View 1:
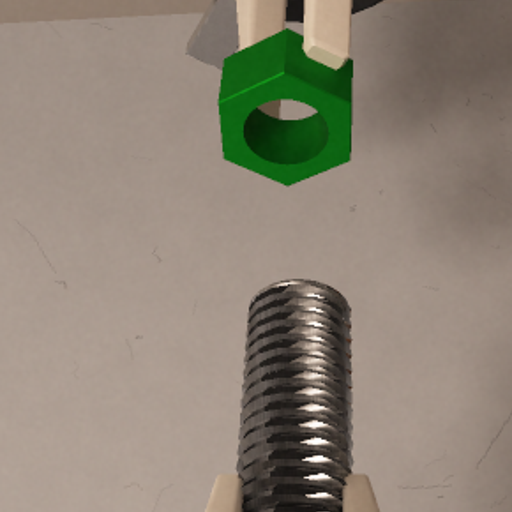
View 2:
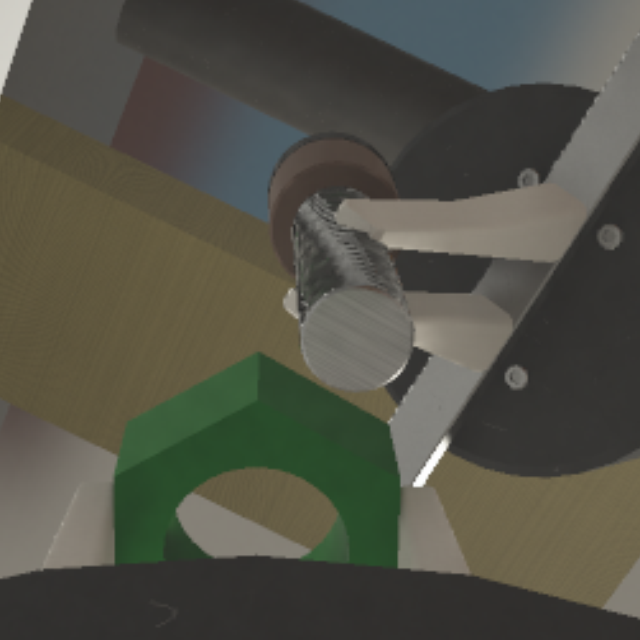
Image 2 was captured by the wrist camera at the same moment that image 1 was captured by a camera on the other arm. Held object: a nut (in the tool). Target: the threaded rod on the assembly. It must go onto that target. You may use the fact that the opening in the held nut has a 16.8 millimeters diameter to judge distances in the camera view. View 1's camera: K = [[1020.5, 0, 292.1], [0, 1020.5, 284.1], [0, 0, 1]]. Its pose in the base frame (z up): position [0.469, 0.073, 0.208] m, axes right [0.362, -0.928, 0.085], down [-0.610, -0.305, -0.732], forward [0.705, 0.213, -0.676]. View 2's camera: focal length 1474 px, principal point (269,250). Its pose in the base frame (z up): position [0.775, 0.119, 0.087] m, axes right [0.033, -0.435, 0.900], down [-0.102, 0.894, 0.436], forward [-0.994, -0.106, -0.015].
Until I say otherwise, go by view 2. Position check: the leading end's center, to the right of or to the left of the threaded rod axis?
left

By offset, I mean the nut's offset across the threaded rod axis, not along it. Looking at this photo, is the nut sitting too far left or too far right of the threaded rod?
It's sitting too far left.

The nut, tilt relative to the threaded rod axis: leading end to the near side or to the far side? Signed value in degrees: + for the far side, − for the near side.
1

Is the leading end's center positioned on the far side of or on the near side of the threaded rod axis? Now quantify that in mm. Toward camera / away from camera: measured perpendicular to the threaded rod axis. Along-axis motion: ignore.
4.2 mm to the near side

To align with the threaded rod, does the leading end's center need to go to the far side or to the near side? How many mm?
4.2 mm to the far side
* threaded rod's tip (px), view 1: (299,309)
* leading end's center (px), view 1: (285,133)
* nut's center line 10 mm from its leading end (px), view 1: (288,100)
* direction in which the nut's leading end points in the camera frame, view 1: [-0.04, 0.76, -0.64]
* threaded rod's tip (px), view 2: (357,340)
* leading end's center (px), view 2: (257,491)
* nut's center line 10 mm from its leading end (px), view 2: (256,536)
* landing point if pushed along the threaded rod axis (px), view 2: (259,318)
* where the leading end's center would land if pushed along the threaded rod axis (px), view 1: (275,358)
